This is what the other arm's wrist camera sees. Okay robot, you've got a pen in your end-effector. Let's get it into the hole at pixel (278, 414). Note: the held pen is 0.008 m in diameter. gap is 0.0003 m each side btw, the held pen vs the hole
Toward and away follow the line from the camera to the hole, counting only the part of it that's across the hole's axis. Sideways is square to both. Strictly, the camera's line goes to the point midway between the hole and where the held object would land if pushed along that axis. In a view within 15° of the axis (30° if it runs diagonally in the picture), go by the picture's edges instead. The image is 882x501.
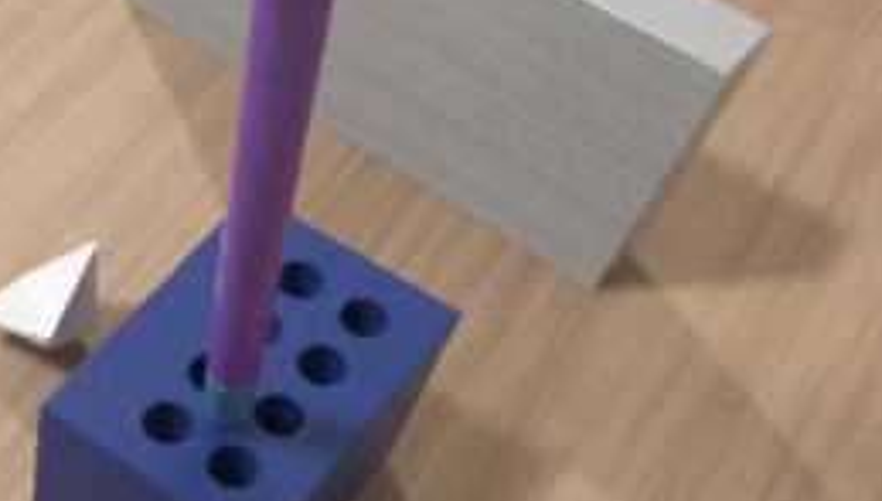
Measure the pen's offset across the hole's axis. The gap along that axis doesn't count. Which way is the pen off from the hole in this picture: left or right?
left

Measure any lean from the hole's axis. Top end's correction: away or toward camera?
away

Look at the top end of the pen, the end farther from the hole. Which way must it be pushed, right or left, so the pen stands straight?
Right
